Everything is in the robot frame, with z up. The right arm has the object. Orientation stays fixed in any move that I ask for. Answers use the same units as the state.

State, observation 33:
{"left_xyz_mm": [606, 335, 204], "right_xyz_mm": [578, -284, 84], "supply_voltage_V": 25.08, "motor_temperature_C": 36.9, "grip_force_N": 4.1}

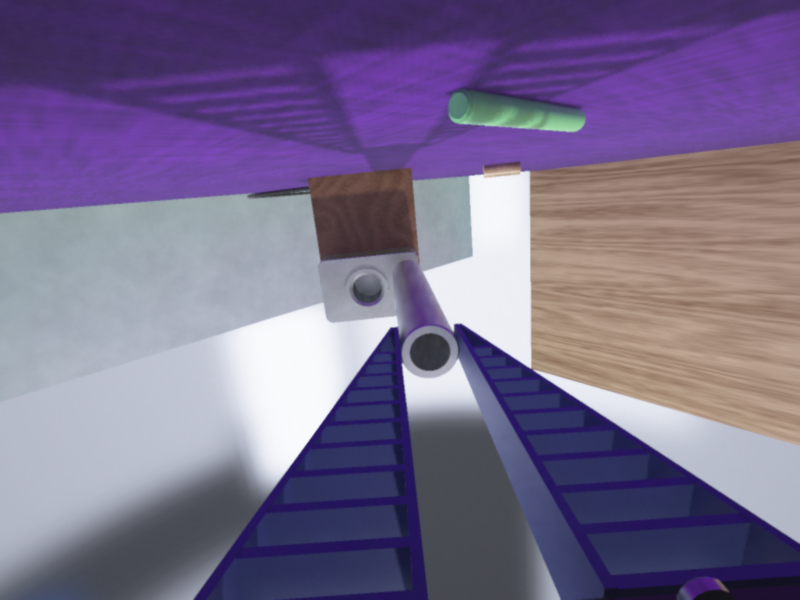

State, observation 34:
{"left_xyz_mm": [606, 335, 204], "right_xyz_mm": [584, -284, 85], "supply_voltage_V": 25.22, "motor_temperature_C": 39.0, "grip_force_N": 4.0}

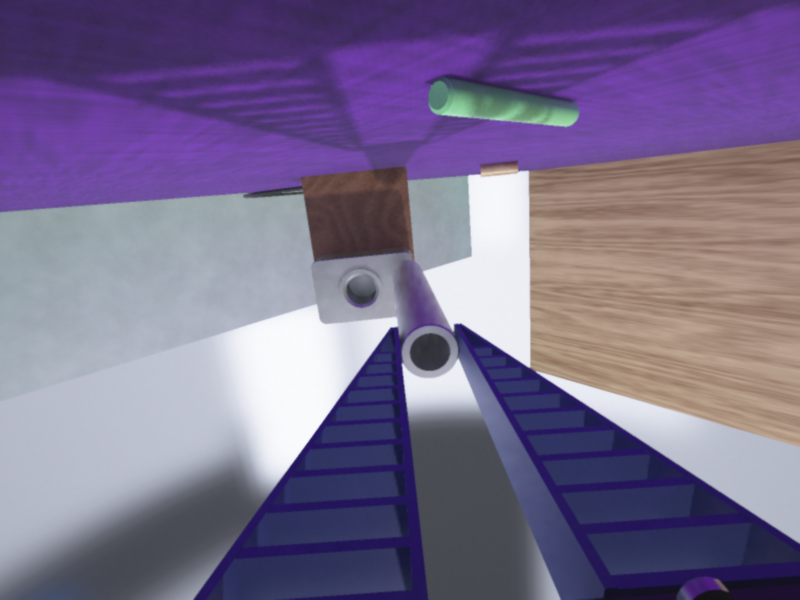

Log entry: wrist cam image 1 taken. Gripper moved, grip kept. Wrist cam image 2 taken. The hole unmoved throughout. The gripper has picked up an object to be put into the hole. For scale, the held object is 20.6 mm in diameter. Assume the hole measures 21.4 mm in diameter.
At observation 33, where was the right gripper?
[578, -284, 84]
